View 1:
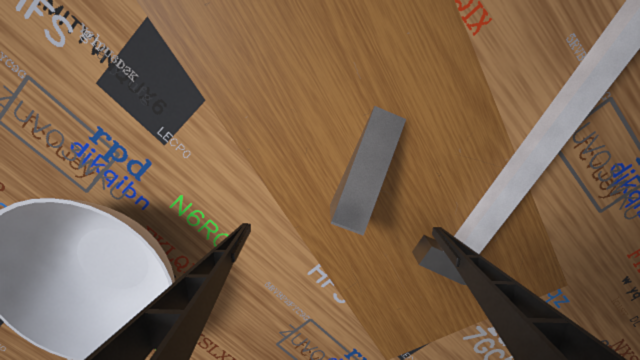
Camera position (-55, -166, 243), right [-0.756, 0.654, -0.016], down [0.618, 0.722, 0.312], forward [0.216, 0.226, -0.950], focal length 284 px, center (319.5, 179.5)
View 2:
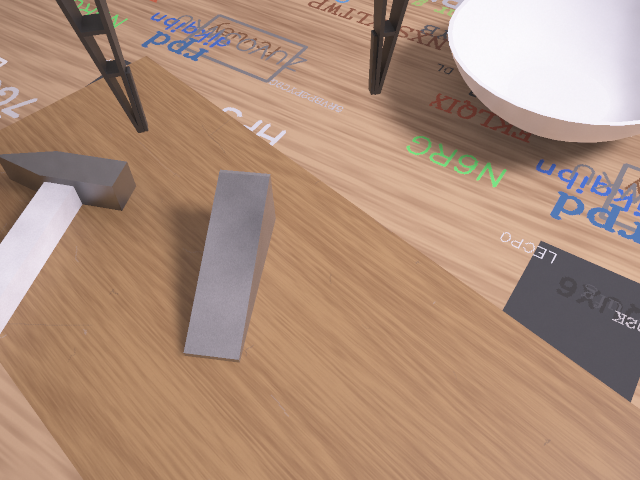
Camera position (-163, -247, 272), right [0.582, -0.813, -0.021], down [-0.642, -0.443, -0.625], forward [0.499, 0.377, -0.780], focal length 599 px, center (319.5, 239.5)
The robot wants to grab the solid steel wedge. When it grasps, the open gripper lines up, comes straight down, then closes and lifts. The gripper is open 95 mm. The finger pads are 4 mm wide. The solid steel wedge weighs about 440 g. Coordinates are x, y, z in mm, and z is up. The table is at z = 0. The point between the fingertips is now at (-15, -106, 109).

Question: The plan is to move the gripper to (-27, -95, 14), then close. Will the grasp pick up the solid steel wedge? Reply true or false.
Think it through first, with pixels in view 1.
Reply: Open fingertips: (298, 174) and (410, 176)
Their height above the table: 14 mm
Way in: clear.
The fingers overlap it by 12 mm from their tips.
Width at the pads: 30 mm
Once gripped, the pads press on it about 15° from head-on.
Weight: about 440 g
Center of mass: (360, 182), 6 mm horizontally from the middle of where it's gripped
The pads can hold that.
Answer: true

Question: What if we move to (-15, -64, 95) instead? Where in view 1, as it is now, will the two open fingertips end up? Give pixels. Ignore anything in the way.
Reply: (306, 264) and (463, 267)

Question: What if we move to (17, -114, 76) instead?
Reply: (221, 224) and (366, 227)

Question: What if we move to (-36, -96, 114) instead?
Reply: (293, 220) and (483, 224)
